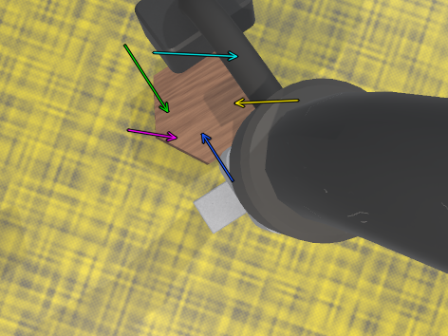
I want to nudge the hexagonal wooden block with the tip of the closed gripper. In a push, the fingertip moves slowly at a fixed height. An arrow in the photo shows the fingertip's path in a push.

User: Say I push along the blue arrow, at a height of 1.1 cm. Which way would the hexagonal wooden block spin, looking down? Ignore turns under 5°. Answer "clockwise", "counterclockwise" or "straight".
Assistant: clockwise
